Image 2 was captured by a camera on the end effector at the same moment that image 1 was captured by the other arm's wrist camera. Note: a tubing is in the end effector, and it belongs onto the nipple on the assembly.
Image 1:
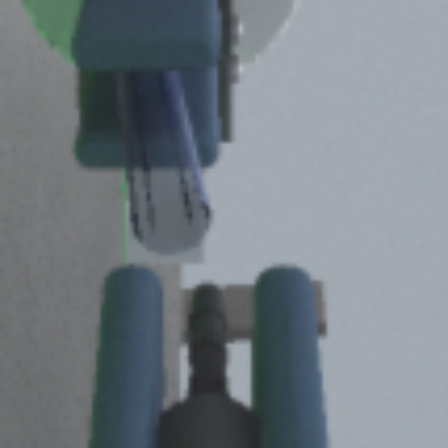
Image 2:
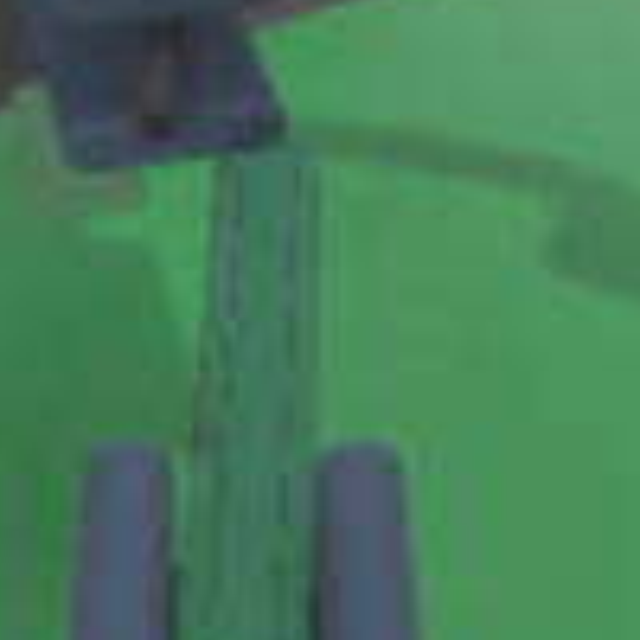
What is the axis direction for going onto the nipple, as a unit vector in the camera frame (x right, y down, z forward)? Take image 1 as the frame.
[0.00, 0.34, -0.94]
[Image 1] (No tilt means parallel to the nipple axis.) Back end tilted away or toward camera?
away
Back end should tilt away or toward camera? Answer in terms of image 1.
toward
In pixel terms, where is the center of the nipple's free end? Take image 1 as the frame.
[207, 295]
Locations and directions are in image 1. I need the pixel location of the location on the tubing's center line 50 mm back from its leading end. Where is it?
[146, 77]
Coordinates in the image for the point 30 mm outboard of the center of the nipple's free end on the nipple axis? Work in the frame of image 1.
[207, 179]
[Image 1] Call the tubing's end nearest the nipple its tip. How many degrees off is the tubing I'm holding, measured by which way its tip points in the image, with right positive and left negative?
6°
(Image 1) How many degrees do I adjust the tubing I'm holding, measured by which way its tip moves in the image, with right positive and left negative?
-6°
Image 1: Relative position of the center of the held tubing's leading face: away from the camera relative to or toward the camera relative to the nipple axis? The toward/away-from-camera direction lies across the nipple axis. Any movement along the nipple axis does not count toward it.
Toward
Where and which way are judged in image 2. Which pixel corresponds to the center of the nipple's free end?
[156, 128]
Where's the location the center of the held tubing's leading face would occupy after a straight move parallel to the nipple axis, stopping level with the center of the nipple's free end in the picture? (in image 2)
[268, 168]
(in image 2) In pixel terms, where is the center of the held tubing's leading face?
[268, 172]
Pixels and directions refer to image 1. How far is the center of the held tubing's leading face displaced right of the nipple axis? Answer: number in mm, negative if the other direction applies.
-4.4
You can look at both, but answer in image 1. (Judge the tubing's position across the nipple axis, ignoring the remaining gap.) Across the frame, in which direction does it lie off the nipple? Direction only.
left
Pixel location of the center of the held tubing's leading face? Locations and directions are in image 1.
[171, 219]
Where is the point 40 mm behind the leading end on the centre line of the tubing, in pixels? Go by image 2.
[248, 543]
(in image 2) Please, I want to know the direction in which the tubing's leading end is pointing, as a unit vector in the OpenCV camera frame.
[0.05, -0.61, 0.79]
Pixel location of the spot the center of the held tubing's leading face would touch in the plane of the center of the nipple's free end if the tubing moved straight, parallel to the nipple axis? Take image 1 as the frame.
[171, 222]
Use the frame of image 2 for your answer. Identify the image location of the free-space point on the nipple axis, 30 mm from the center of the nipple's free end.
[143, 359]
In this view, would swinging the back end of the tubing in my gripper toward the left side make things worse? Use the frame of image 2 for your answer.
Yes
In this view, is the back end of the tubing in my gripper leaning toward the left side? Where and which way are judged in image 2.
Yes
